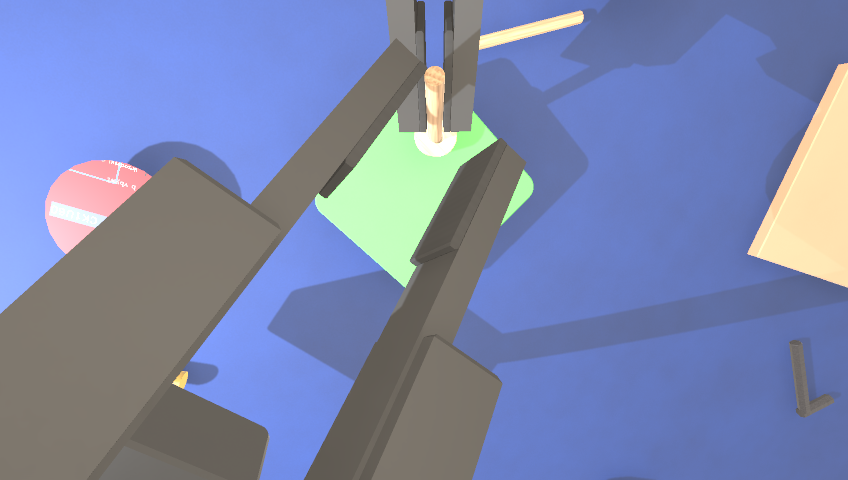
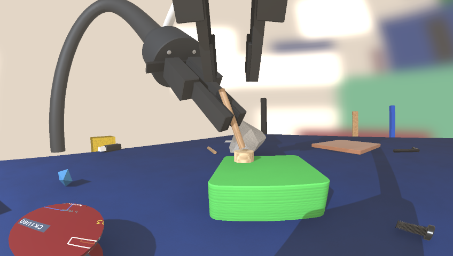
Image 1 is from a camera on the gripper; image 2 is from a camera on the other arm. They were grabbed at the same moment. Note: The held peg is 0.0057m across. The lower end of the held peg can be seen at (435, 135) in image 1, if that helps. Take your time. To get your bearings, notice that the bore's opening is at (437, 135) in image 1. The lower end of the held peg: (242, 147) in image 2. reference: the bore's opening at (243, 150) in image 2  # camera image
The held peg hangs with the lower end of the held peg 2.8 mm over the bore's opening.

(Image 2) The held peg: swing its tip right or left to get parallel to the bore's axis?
left

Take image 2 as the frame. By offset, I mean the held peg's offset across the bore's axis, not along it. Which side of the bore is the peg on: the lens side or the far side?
the lens side

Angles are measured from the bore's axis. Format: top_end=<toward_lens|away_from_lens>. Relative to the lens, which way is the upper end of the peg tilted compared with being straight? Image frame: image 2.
top_end=away_from_lens

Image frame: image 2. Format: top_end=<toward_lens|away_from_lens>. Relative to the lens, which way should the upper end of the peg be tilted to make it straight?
top_end=toward_lens

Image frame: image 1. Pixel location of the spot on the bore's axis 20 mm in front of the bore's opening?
(448, 134)

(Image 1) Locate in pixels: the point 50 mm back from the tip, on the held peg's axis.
(434, 82)

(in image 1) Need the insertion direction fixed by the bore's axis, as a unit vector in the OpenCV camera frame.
[-0.17, -0.24, 0.96]

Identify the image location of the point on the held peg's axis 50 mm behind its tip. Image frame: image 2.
(223, 93)

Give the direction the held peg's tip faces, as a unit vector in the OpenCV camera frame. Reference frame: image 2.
[0.34, 0.94, -0.05]

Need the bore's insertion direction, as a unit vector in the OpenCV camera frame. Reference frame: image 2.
[0.02, 1.00, 0.04]

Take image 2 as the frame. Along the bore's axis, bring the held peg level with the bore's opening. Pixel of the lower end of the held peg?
(242, 151)

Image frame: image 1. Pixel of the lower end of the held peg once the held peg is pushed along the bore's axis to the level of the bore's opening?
(433, 136)
